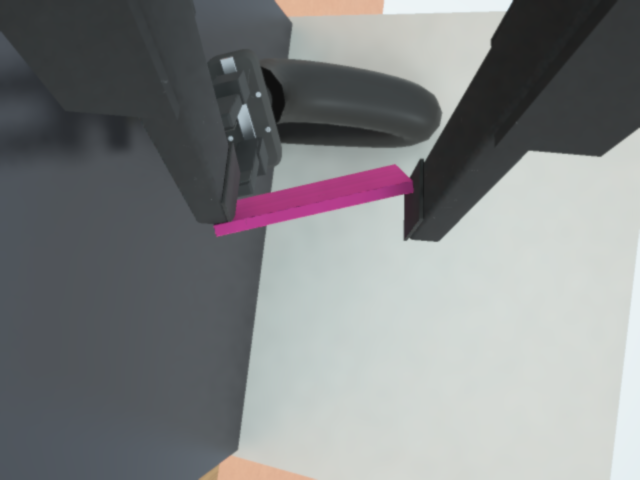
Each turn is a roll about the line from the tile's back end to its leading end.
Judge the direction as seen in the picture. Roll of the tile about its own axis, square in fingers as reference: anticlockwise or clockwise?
anticlockwise
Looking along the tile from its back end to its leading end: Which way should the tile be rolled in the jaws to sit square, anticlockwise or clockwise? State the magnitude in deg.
clockwise, 18°
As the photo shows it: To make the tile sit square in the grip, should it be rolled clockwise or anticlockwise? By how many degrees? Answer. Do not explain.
clockwise, 18°
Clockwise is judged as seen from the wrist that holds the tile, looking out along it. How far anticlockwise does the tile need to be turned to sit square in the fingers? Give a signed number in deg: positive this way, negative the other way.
-18
